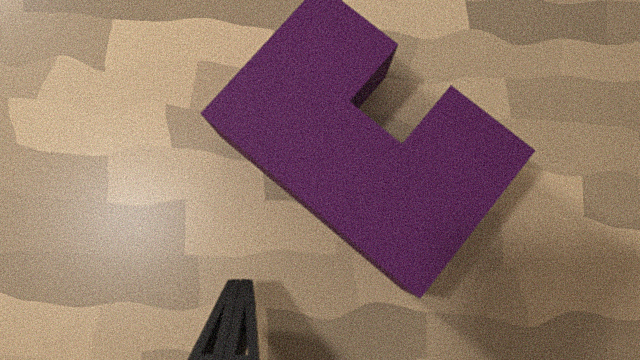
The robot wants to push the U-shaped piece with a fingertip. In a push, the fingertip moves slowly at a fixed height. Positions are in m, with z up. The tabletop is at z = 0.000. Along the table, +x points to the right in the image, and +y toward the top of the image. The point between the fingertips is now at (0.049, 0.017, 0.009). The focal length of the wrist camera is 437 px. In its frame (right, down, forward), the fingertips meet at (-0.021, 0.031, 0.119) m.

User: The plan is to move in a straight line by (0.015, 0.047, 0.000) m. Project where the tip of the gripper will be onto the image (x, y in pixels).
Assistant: (297, 126)

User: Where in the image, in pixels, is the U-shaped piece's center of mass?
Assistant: (359, 146)

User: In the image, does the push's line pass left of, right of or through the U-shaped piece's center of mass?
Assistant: Left of it

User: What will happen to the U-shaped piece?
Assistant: It slides, and turns clockwise by about 25° (seen from above).
